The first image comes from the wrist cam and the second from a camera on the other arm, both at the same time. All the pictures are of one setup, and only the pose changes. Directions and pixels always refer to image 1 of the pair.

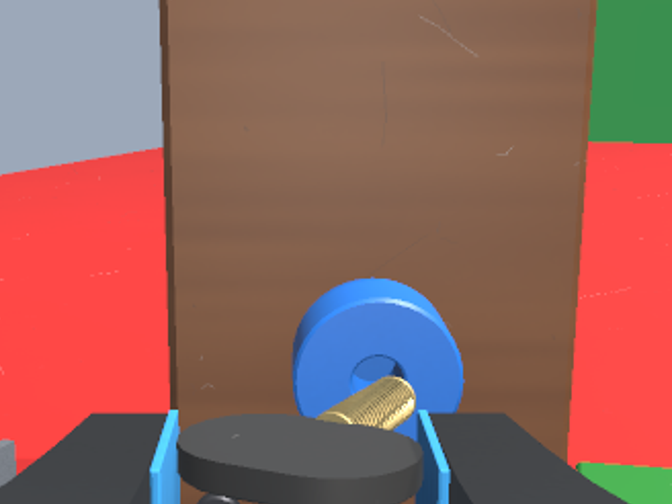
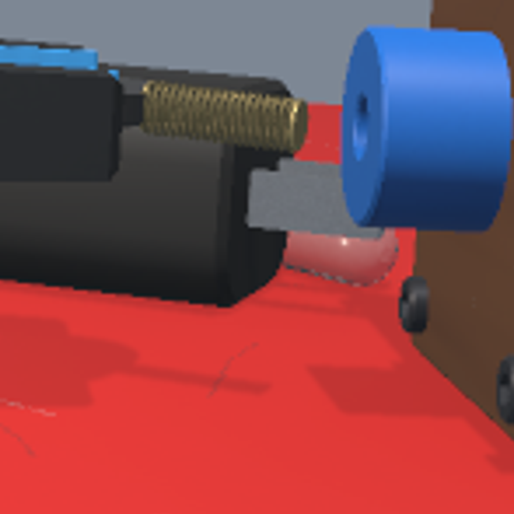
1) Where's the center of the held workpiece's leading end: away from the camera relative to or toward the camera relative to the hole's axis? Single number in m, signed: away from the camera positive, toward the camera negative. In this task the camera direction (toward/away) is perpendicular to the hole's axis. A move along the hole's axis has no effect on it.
0.0005

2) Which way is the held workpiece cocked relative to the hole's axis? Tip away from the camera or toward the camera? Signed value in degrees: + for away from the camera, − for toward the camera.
9

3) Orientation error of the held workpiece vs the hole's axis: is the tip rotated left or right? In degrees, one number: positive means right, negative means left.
25

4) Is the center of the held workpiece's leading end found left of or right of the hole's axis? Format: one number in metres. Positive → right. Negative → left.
0.0011

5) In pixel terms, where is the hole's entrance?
(378, 382)

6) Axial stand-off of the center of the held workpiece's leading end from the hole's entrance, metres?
0.0056 m

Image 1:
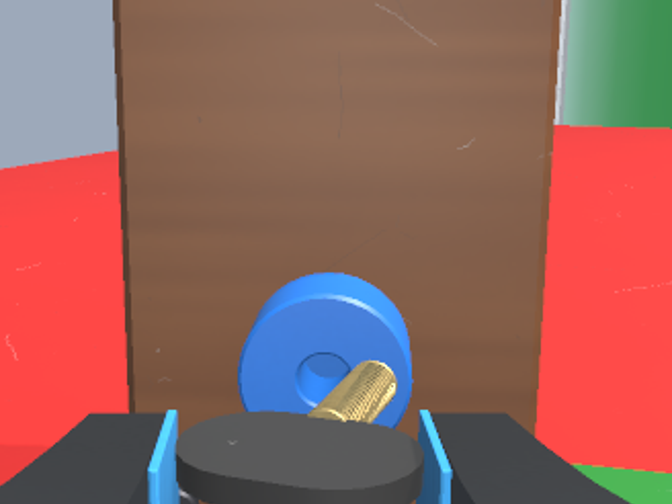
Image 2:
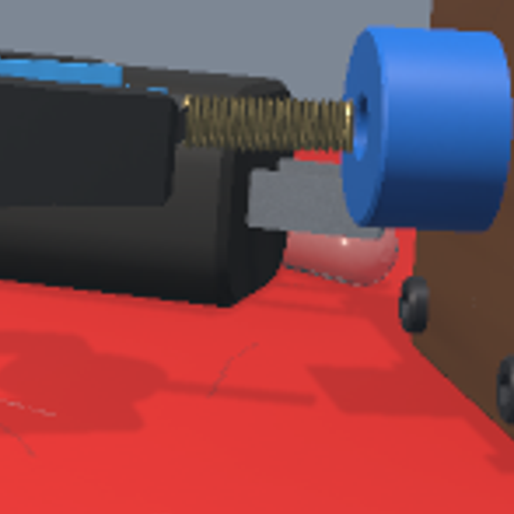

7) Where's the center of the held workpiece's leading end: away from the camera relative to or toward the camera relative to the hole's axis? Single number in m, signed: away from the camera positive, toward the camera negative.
-0.0008

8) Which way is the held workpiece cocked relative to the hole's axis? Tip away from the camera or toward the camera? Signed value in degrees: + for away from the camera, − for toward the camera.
-4

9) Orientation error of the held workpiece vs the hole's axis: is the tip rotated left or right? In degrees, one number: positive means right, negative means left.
17

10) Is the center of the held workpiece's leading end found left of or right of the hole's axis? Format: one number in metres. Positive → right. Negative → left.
0.0051

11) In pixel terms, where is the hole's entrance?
(324, 380)

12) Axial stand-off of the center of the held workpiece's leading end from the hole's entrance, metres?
0.0019 m

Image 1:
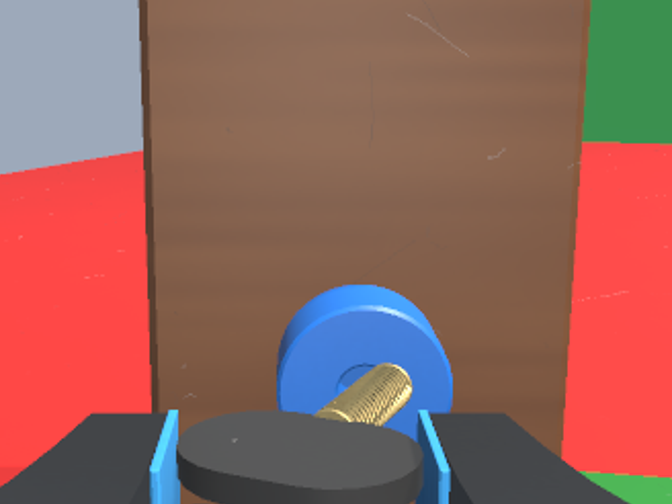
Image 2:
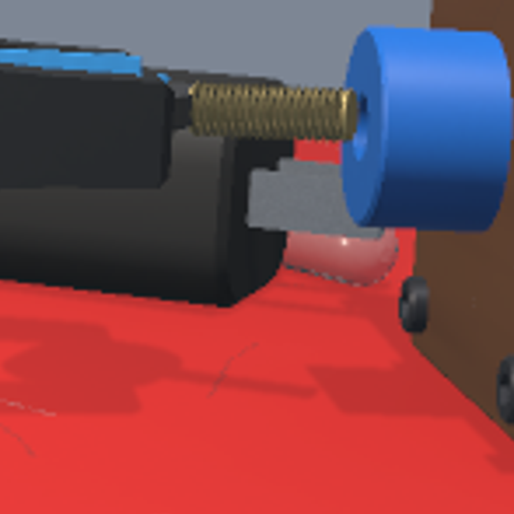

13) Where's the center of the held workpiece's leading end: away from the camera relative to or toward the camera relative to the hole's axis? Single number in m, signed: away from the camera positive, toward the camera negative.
-0.0005

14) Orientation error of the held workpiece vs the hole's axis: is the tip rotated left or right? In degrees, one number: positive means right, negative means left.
26

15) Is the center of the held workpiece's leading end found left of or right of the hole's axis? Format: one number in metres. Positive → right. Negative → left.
0.0027

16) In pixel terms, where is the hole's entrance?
(364, 392)

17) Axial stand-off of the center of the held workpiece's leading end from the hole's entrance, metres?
0.0014 m

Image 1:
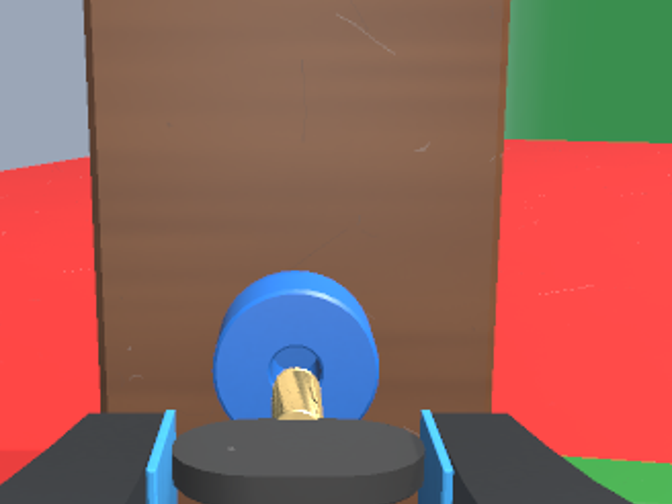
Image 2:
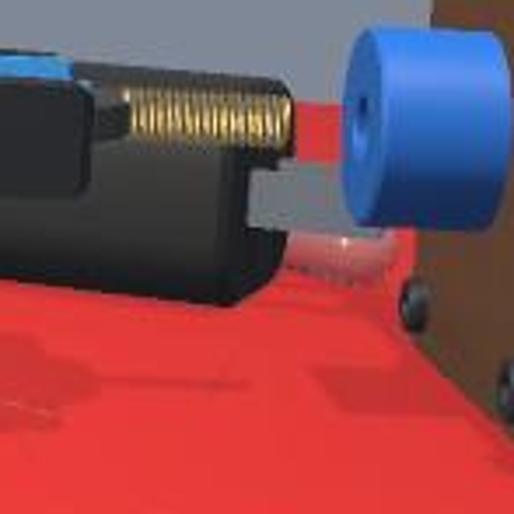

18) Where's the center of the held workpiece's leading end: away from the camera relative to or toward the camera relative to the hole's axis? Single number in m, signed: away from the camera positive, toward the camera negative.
0.0000

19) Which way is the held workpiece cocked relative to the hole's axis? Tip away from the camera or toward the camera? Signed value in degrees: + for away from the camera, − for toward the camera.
0

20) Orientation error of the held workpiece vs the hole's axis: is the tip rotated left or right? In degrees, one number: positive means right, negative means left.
0

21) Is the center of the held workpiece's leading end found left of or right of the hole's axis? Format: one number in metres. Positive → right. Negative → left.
0.0000

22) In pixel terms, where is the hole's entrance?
(295, 372)

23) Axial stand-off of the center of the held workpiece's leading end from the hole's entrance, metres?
0.0069 m
